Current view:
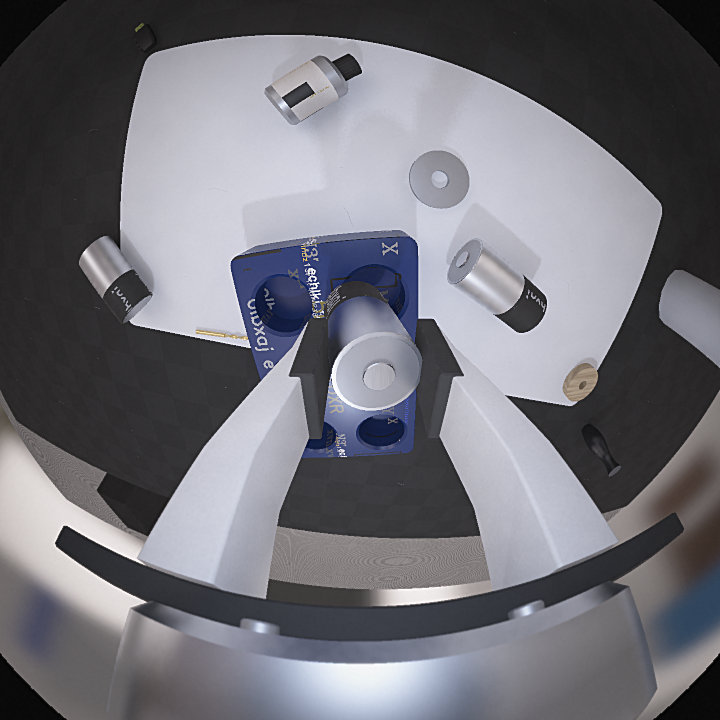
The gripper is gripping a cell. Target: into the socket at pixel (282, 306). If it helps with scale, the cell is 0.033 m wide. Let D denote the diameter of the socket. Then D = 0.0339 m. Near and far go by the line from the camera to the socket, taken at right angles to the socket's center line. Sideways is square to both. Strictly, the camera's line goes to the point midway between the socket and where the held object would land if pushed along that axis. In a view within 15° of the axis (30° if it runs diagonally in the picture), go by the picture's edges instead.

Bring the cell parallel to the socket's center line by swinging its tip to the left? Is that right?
No
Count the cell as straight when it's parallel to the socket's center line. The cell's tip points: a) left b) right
a
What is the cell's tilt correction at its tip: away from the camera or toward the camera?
The tip needs 4° toward the camera.
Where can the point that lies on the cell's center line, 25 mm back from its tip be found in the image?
(362, 330)
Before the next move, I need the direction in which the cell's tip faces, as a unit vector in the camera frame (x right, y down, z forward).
[-0.15, -0.51, 0.84]
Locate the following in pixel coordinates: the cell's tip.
(355, 310)
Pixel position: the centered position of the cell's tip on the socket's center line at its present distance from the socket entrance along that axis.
(280, 309)
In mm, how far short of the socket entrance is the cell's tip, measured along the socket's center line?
3.8 mm
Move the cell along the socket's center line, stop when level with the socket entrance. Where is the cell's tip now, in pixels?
(355, 308)
